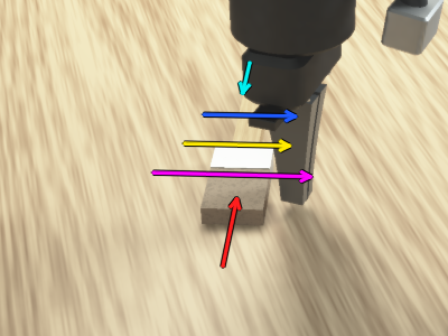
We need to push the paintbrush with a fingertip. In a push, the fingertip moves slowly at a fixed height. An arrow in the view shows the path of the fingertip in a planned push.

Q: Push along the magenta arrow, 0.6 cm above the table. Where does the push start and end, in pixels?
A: From (153, 172) to (310, 176)

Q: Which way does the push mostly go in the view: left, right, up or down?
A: right

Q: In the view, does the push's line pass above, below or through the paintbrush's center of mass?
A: Below it

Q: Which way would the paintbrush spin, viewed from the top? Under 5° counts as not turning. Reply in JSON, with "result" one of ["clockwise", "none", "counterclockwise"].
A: {"result": "counterclockwise"}
